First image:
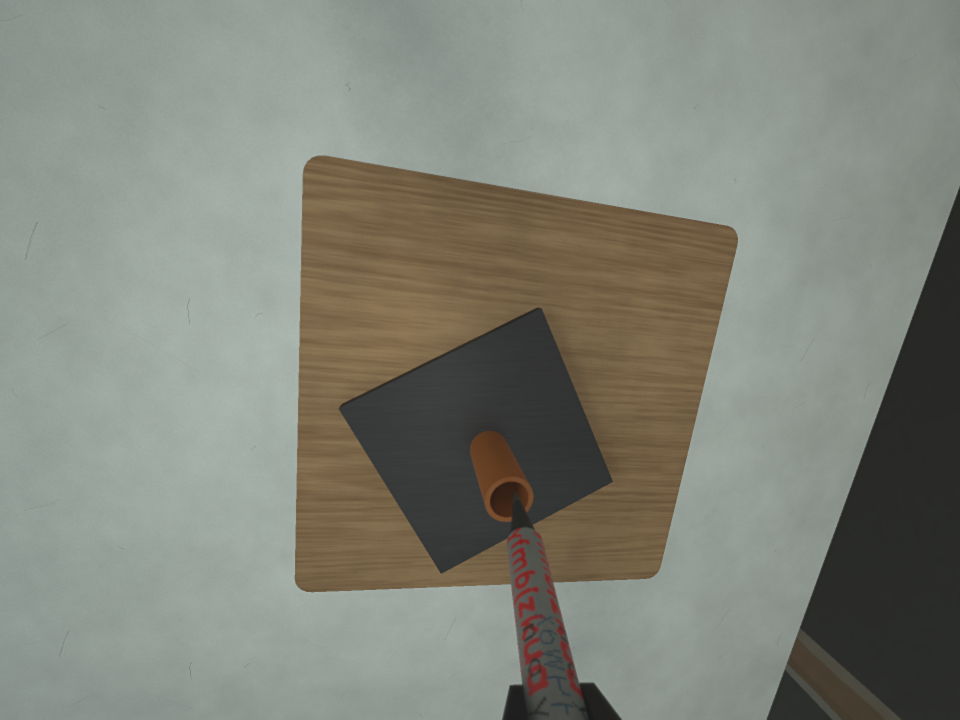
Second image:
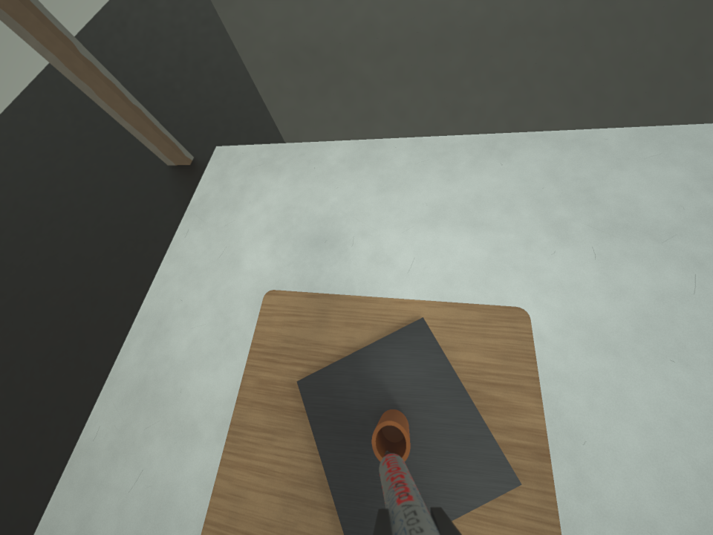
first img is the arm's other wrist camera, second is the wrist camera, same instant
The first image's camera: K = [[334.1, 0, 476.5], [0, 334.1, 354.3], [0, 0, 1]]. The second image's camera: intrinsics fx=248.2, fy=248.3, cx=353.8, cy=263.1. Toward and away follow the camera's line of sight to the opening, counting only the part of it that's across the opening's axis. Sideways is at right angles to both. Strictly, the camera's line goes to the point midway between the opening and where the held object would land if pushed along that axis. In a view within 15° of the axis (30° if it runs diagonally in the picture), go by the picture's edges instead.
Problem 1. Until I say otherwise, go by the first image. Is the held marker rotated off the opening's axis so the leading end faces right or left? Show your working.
Leading end at (515, 493)
50 mm back along its center line: (533, 593)
If it were straight, that would be at (559, 590)
The difference has a component of 24.6 px left
At about 3.28 px/mm, that's 24.6 / 3.28 = 7.5 mm
Its rear end leans asin(7.5 / 50) = 9° that way, so its leading end points right
=> right

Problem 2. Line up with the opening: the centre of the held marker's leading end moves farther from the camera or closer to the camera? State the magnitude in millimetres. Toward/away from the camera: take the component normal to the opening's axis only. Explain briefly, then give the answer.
The first image: leading end at (515, 493), opening at (509, 499)
The second image: leading end at (387, 452), opening at (390, 443)
Let g be the gap along the axis, d the offset away from the first image's camera, and s the offset to the right in the first image
s ≈ 3.6 mm
In the first image it looks -1.1 mm out along the axis: 0.6 g + 0.8 d - 0.01 s = -1.1
In the second image it looks 4.8 mm out along the axis: 0.23 g - 0.78 d + 0.59 s = 4.8
Solving: g = 2.0 mm, d = -2.8 mm
=> 2.8 mm farther
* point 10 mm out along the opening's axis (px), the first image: (515, 513)
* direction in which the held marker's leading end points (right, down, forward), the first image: [0.00, -0.20, 0.98]
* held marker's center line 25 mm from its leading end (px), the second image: (391, 466)
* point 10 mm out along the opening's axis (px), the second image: (389, 447)
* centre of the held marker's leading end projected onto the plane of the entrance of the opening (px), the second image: (387, 451)
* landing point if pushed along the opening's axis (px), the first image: (514, 491)

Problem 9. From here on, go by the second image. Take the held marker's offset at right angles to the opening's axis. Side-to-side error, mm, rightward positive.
-2.3 mm

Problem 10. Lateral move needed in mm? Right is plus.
2.3 mm

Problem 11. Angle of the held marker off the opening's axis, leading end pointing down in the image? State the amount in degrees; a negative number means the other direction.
0
